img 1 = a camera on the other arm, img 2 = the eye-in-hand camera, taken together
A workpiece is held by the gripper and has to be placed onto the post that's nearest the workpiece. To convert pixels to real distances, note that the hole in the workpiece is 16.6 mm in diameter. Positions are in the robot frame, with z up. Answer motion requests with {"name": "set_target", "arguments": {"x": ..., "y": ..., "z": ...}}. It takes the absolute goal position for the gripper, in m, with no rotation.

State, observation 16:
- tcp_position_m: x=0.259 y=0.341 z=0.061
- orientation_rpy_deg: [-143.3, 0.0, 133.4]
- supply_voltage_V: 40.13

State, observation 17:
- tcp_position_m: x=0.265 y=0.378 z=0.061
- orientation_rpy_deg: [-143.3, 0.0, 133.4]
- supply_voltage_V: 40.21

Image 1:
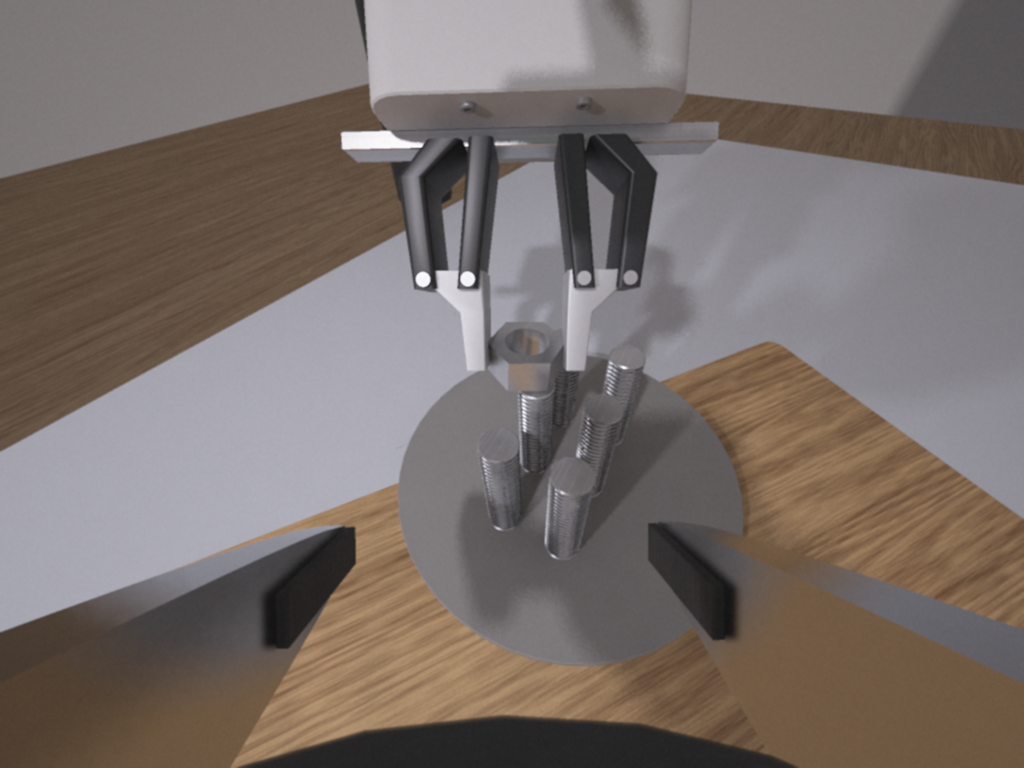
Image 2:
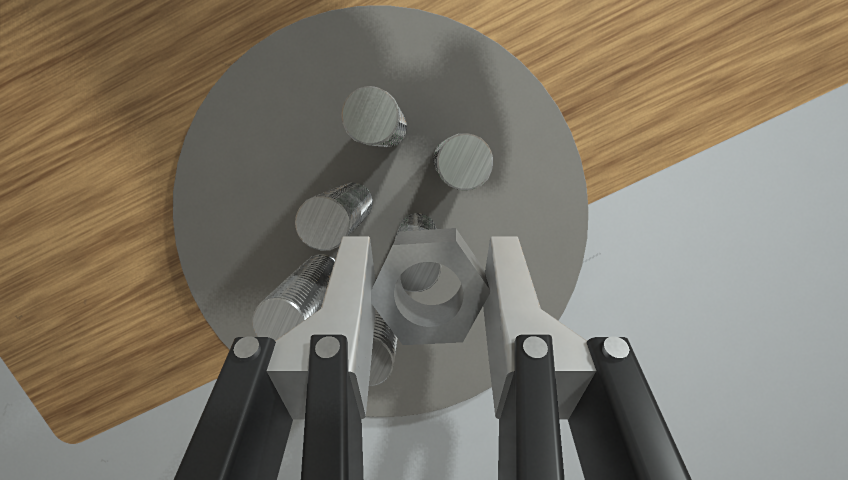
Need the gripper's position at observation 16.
x=0.259 y=0.341 z=0.061
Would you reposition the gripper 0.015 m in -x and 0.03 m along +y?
{"name": "set_target", "arguments": {"x": 0.250, "y": 0.408, "z": 0.061}}
